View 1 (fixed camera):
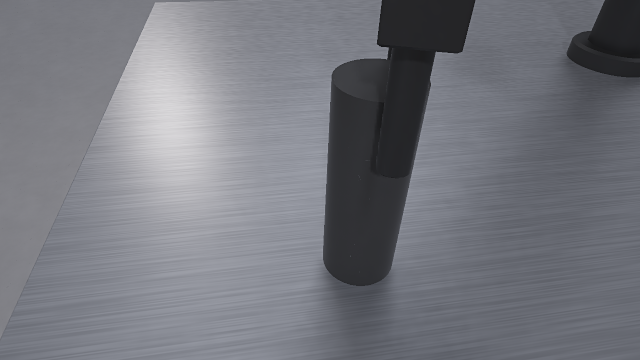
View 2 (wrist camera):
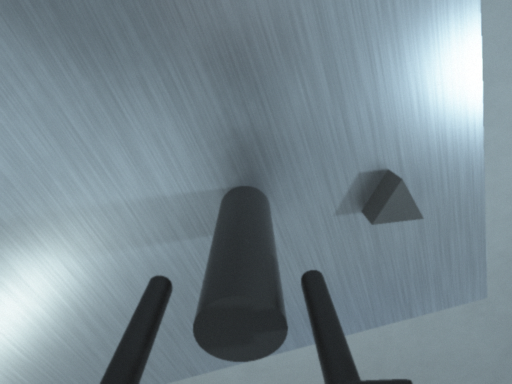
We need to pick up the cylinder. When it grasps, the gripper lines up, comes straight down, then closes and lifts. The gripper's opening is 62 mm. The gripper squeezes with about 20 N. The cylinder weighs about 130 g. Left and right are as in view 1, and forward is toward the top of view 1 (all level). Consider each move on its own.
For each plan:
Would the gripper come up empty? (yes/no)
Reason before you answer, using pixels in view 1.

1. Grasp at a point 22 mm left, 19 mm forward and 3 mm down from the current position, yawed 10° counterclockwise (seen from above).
Open fingertips: (340, 77) and (348, 142)
Their height above the table: 88 mm
Way in: a finger hits the cylinder at (366, 99).
Answer: yes

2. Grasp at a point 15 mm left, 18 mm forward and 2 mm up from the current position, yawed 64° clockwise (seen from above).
Open fingertips: (296, 105) and (418, 90)
Their height above the table: 94 mm
Way in: clear.
The fingers overlap it by 19 mm from their tips.
They only catch its edge, so the first finger pushes it aside.
Answer: yes

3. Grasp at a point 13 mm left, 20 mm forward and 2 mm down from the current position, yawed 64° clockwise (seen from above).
Open fingertips: (298, 111) and (418, 96)
Their height above the table: 89 mm
Way in: clear.
The fingers overlap it by 23 mm from their tips.
They meet a corner or a slope.
That's too steep for friction to hold.
Answer: yes

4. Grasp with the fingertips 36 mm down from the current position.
Open fingertips: (381, 228) and (386, 149)
Their height above the table: 55 mm
Way in: clear.
The fingers overlap it by 57 mm from their tips.
Width at the pads: 38 mm
Once gripped, the pads press on it about 5° from head-on.
Weight: about 130 g
Center of mass: (367, 183), 9 mm horizontally from the middle of where it's gripped
The pads can hold that.
Answer: no

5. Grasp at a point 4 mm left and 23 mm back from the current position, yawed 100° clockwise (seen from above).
Open fingertips: (319, 136) and (470, 169)
Their height above the table: 91 mm
Way in: clear.
The fingers overlap it by 21 mm from their tips.
They only catch its edge, so the first finger pushes it aside.
Answer: yes

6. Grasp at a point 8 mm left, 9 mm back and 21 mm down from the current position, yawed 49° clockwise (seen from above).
Open fingertips: (315, 194) and (423, 152)
Their height above the table: 70 mm
Way in: clear.
The fingers overlap it by 42 mm from their tips.
Width at the pads: 38 mm
Once gripped, the pads press on it about 15° from head-on.
Weight: about 130 g
Center of mass: (367, 183), 8 mm horizontally from the middle of where it's gripped
The pads can hold that.
Answer: no

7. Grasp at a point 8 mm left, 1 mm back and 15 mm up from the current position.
Open fingertips: (376, 130) and (384, 62)
Their height above the table: 107 mm
Way in: clear.
The fingers overlap it by 6 mm from their tips.
Width at the pads: 40 mm
Once gripped, the pads press on it head-on.
Weight: about 130 g
Center of mass: (367, 183), 1 mm horizontally from the middle of where it's gripped
The pads can hold that.
Answer: no

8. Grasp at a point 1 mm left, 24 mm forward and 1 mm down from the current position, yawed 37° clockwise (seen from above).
Open fingertips: (340, 120) and (422, 80)
Their height above the table: 90 mm
Way in: a finger hits the cylinder at (345, 80).
Answer: yes
